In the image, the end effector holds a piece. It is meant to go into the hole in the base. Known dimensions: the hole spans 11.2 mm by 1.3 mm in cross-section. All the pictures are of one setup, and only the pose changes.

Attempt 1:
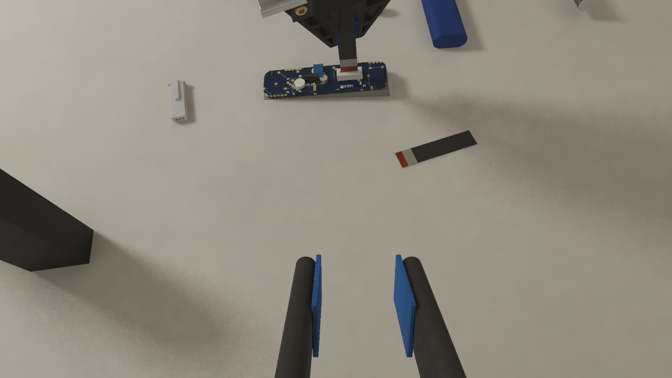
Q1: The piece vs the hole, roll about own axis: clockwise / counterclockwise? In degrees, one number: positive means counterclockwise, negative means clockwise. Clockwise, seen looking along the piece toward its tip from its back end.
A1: 0

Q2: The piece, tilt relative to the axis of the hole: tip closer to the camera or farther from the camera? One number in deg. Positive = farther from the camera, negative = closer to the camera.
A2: 0

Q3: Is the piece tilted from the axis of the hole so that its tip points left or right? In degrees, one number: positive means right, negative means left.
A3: 0

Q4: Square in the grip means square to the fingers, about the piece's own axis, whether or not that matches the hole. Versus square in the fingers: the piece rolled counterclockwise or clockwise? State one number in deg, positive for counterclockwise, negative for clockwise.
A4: -19

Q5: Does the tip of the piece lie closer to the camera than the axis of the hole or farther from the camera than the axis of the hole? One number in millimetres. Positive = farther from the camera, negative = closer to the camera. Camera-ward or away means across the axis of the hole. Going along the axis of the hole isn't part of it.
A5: 0.0

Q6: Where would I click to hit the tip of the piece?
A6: x=349, y=70

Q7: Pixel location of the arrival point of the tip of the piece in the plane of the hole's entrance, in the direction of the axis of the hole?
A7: x=349, y=70

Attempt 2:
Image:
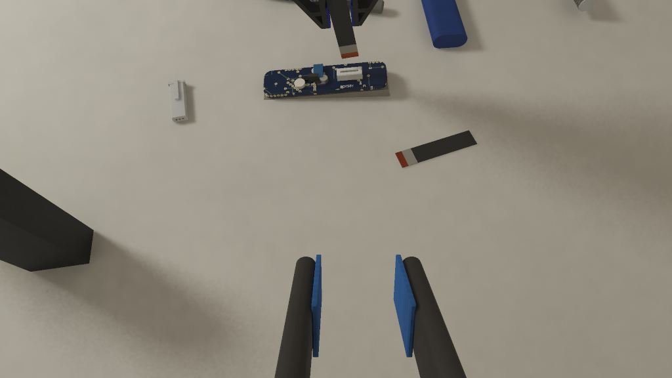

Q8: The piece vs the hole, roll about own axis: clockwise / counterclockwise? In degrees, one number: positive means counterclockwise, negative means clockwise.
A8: -2

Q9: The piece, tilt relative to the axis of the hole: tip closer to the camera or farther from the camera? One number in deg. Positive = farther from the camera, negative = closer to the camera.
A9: 0

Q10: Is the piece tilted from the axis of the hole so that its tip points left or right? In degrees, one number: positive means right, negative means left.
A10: 7

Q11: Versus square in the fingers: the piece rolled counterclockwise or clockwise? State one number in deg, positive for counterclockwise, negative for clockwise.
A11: 0

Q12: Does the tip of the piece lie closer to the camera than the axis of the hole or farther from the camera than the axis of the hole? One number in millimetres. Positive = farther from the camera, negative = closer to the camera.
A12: 4.3

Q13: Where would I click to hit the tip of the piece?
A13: x=350, y=57

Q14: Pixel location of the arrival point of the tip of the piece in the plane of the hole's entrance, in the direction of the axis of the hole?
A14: x=351, y=65

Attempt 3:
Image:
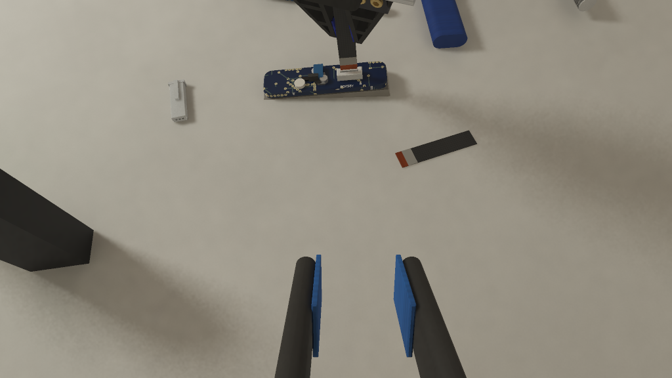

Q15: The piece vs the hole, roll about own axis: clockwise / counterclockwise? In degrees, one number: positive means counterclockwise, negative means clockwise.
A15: 0

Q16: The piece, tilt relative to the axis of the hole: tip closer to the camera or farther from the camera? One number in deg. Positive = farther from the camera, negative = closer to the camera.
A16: 0

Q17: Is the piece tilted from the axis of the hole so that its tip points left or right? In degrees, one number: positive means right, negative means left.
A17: 0

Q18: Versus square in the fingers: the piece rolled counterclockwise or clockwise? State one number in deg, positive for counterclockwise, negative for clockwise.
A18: 26

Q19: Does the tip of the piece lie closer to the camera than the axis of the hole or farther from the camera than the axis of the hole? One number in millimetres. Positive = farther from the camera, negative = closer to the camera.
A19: 0.1

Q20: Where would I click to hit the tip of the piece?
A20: x=349, y=69

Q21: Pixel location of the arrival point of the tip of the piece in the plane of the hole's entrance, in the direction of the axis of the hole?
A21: x=349, y=70

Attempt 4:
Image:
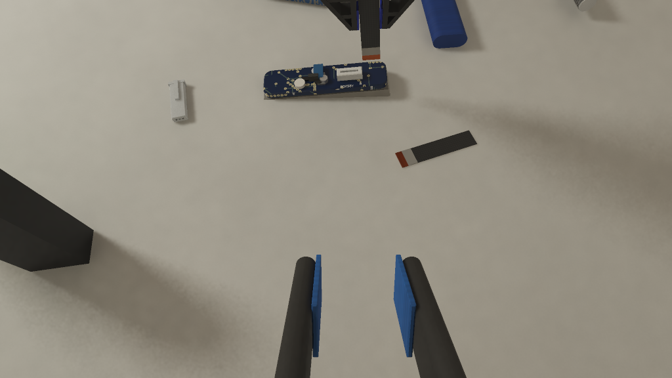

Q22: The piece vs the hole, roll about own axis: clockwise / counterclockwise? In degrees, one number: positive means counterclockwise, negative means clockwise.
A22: -2

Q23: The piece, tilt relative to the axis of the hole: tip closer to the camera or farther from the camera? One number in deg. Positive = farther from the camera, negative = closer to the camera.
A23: 3

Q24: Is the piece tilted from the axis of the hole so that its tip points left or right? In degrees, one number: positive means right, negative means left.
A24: 1

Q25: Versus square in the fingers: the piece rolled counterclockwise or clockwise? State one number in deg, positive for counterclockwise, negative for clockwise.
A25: 0

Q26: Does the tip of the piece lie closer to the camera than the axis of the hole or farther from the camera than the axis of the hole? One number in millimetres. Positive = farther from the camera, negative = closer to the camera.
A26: -2.8

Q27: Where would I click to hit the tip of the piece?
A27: x=371, y=59

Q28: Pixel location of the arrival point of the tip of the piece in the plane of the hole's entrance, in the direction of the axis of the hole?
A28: x=371, y=72

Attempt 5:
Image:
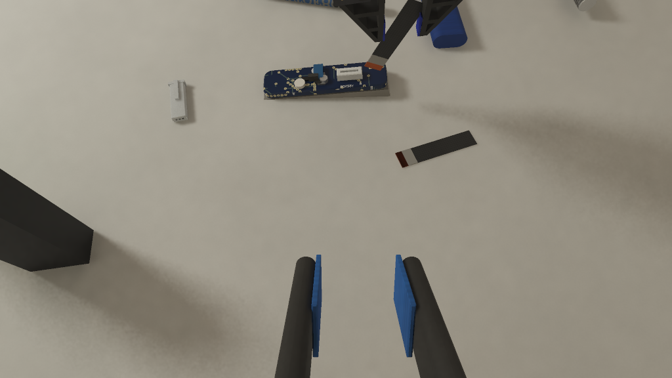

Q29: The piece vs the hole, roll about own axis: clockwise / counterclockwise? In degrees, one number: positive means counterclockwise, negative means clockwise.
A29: 1

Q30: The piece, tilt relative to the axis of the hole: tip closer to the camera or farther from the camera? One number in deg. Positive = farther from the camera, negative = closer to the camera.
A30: 0

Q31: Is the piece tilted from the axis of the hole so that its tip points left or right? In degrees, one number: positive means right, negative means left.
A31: -28

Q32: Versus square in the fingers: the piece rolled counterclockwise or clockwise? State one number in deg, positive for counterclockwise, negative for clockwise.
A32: -2

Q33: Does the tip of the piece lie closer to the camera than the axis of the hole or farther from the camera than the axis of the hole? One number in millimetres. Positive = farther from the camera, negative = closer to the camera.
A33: -7.9

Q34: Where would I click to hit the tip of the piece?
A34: x=372, y=68

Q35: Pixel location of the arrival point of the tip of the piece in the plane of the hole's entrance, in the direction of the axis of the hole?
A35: x=372, y=78

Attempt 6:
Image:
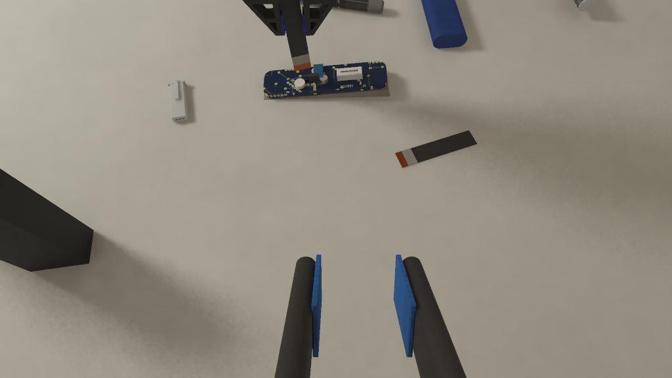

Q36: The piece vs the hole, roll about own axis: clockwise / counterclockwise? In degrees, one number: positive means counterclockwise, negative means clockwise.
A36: 12

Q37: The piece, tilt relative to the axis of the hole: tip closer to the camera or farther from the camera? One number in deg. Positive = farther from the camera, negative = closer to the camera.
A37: -8

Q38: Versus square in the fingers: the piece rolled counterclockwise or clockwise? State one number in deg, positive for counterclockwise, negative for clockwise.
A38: 12

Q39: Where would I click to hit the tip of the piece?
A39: x=302, y=69

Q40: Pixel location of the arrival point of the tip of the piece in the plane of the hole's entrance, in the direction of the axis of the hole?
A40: x=304, y=76

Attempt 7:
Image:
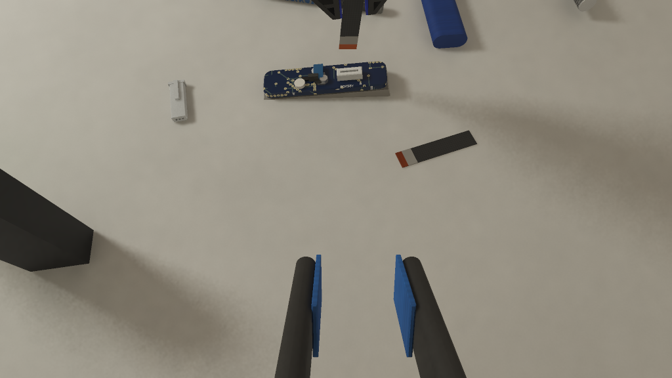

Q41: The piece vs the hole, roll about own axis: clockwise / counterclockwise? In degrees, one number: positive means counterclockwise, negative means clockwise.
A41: 3

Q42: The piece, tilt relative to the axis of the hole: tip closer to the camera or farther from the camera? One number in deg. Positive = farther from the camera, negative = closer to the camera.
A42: 3

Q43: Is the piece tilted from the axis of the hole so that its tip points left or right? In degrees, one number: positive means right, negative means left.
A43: -9

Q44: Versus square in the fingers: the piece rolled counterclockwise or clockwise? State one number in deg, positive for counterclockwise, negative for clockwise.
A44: 0

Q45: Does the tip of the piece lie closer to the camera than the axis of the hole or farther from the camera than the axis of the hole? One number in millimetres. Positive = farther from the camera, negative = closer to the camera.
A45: 2.3

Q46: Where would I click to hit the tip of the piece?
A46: x=347, y=48

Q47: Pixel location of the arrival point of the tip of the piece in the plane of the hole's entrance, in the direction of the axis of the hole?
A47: x=349, y=68
